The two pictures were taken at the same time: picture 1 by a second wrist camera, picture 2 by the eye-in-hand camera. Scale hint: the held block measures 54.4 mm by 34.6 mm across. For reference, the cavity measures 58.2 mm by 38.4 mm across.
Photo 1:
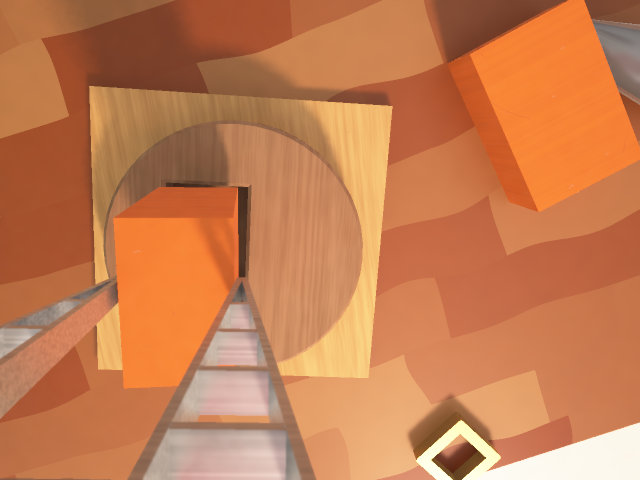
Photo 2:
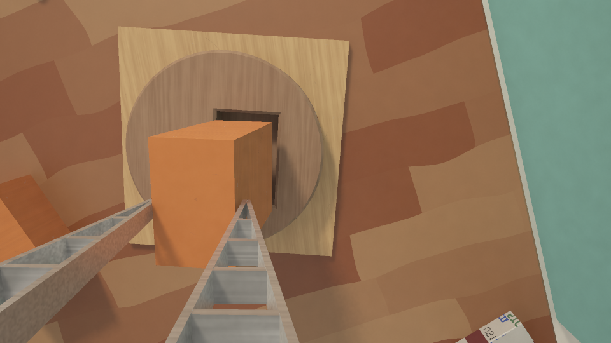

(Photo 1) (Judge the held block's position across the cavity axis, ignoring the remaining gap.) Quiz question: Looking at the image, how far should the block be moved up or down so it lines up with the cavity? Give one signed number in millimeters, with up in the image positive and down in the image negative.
-2.1 mm
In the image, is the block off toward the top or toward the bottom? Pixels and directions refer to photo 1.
Top
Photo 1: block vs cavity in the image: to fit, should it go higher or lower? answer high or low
low
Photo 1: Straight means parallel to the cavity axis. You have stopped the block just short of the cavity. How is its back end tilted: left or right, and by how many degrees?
Right, 5°
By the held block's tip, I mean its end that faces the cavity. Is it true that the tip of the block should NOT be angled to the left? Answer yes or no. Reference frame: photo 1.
yes
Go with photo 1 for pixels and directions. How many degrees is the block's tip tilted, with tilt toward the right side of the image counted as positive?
-5°
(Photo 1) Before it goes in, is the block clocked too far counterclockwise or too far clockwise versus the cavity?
counterclockwise
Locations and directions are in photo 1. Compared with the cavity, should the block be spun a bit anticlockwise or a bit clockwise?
clockwise
